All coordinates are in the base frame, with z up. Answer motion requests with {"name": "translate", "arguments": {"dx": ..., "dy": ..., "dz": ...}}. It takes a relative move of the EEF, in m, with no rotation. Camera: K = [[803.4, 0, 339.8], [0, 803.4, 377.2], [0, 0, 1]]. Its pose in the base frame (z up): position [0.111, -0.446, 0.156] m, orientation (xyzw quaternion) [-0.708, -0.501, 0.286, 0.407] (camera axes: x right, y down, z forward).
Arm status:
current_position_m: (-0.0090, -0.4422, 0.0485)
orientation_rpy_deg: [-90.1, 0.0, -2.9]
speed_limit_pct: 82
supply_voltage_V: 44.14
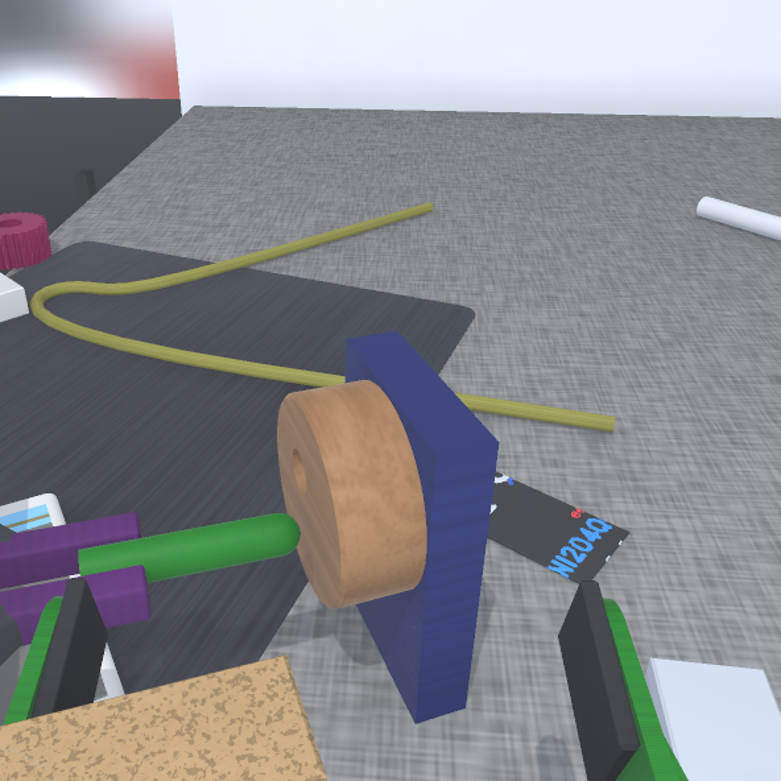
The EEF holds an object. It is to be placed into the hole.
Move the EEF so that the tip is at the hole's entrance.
{"name": "translate", "arguments": {"dx": -0.0125, "dy": 0.0039, "dz": 0.0047}}
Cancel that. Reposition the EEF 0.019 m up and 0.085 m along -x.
{"name": "translate", "arguments": {"dx": -0.0850, "dy": 0.0000, "dz": 0.0190}}
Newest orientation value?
[-90.1, 0.0, -2.9]
